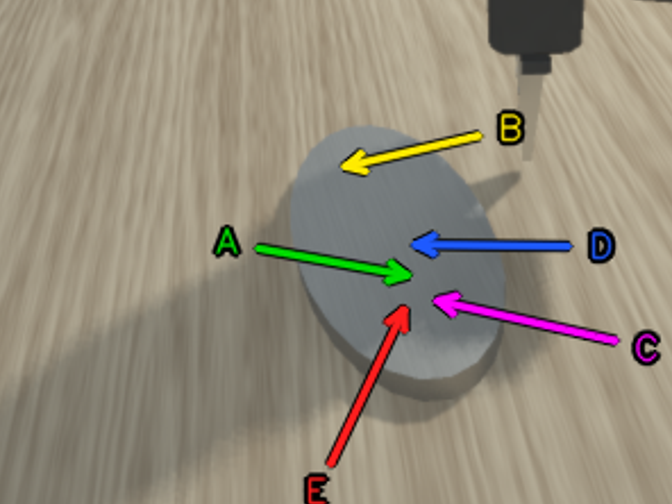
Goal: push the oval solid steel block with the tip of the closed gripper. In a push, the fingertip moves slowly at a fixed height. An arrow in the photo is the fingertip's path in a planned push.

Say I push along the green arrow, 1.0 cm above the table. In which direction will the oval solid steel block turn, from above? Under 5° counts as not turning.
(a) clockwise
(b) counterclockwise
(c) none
b
